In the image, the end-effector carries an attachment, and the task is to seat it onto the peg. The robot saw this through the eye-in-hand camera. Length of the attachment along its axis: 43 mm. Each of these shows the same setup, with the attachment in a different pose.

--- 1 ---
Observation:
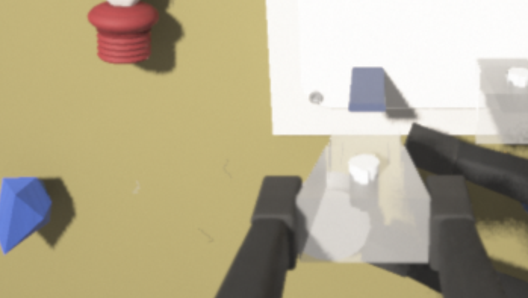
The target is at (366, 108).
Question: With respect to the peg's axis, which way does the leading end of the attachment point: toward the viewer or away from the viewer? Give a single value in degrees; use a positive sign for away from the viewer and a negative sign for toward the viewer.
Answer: 0

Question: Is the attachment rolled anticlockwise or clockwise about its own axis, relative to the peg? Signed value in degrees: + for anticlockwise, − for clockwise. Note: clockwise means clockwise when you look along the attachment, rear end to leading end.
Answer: 0

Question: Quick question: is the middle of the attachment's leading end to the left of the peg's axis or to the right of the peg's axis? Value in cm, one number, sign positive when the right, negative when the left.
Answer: 0.00

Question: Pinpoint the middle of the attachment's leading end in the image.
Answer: (365, 145)

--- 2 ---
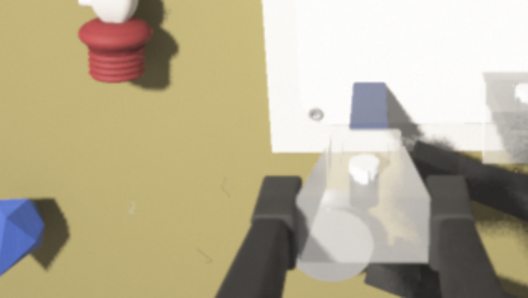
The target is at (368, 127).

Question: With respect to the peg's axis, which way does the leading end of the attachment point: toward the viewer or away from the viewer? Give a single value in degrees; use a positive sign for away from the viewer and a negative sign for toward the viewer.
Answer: 0

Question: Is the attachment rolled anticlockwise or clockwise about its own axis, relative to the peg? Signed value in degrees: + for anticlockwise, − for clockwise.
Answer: -1

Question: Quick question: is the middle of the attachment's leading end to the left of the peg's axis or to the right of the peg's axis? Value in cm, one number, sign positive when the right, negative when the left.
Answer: -0.07

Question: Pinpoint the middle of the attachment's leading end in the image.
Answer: (365, 145)

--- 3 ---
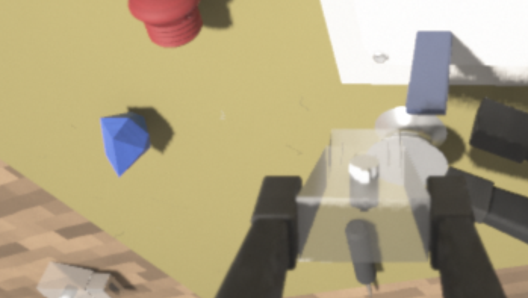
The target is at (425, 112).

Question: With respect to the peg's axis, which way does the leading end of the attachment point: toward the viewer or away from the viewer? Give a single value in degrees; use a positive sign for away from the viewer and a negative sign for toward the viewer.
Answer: 27

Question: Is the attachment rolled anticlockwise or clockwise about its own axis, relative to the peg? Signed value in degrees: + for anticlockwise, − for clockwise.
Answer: -6

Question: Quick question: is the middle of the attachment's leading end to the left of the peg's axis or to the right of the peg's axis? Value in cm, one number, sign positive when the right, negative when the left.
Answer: -1.64

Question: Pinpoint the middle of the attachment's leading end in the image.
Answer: (365, 145)

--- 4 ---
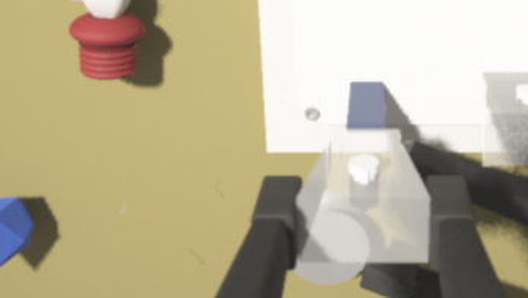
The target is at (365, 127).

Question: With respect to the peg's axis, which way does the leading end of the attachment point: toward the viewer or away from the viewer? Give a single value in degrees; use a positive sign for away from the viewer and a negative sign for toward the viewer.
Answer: 0

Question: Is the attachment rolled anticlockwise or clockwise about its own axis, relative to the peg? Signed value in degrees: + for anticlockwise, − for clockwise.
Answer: 0

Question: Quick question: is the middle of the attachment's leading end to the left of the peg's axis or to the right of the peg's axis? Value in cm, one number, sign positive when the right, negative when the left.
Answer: 0.00

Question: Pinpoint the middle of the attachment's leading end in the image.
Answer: (365, 145)

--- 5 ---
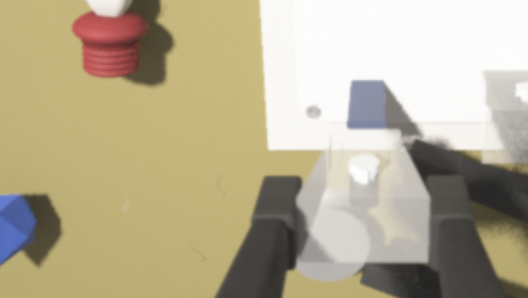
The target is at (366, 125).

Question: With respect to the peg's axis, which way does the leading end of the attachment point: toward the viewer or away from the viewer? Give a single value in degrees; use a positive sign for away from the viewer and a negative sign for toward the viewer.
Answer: 0

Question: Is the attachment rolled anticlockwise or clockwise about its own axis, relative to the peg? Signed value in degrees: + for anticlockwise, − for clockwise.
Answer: 0

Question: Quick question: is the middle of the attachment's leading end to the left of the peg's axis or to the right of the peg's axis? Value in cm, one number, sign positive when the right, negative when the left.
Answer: 0.00

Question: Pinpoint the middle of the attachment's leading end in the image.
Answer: (365, 145)

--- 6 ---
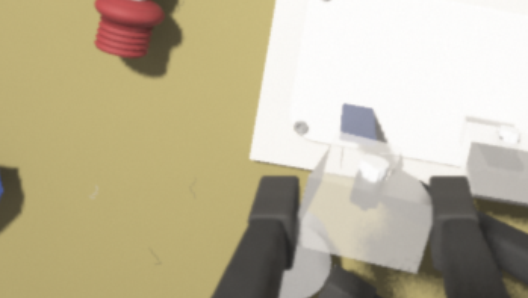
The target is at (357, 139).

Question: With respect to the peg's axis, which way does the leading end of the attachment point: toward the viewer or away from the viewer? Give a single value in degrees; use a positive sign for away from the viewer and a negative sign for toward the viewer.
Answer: -2

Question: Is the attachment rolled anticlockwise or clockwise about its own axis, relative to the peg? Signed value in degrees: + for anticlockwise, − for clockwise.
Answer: -4

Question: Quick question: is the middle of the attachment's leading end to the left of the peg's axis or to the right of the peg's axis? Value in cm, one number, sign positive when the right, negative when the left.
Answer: 0.19

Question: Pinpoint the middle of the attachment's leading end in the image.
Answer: (364, 155)

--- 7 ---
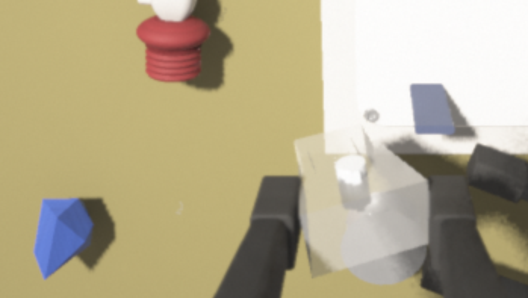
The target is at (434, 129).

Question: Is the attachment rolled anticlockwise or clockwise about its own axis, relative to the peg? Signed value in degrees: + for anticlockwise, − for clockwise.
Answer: 7

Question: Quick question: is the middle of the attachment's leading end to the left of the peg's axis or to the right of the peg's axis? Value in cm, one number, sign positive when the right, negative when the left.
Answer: -3.21

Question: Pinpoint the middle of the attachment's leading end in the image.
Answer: (330, 147)

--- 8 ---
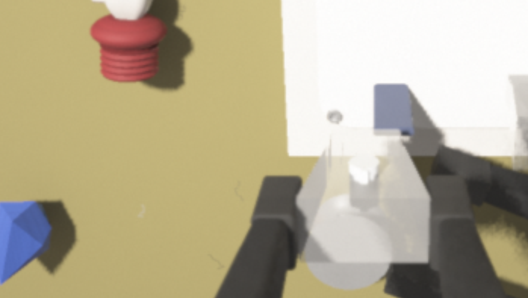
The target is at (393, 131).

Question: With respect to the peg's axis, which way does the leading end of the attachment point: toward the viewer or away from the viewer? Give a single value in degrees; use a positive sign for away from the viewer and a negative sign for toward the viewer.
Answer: 0

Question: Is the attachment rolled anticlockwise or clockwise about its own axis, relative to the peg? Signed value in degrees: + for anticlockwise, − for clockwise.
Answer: 0

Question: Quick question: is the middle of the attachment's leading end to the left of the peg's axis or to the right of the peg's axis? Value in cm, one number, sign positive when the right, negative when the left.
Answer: -0.85

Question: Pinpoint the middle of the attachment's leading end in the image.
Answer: (365, 145)
